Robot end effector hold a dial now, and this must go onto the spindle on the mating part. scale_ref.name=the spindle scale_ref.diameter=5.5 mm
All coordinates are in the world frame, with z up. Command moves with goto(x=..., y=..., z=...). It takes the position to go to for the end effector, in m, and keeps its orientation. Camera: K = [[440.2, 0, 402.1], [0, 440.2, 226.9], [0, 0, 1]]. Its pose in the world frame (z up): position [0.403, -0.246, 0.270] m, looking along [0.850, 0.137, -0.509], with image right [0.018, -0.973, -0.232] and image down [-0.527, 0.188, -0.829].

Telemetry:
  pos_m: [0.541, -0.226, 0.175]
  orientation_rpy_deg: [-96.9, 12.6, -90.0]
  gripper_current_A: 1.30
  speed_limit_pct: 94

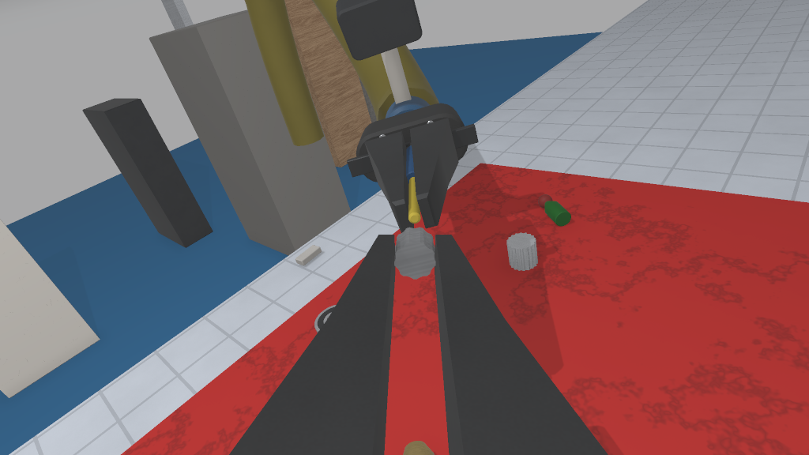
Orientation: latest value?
[-96.9, 12.6, -90.0]
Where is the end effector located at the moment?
[0.541, -0.226, 0.175]
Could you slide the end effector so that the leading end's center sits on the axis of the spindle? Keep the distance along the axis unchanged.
goto(x=0.541, y=-0.226, z=0.175)
